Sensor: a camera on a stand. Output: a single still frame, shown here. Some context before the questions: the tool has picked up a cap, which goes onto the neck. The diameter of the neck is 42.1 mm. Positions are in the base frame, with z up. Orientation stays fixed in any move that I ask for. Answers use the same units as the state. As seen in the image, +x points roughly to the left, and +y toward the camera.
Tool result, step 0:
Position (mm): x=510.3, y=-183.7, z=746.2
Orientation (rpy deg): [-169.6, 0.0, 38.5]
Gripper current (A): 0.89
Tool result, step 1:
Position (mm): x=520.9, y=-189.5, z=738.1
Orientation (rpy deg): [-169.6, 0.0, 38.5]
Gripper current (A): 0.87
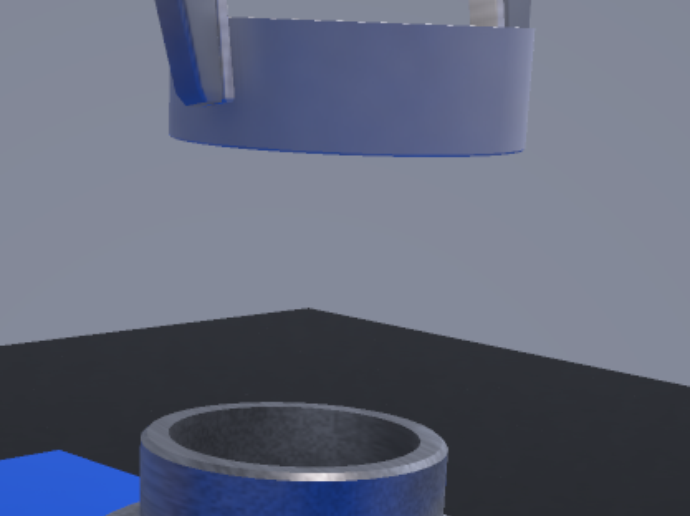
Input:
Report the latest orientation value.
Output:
[-169.6, 0.0, 38.5]

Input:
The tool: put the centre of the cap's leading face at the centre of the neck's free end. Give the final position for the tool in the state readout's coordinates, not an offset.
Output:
x=525.9, y=-192.4, z=698.8

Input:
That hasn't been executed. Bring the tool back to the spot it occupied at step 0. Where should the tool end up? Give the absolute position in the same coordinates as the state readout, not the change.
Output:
x=510.3, y=-183.7, z=746.2
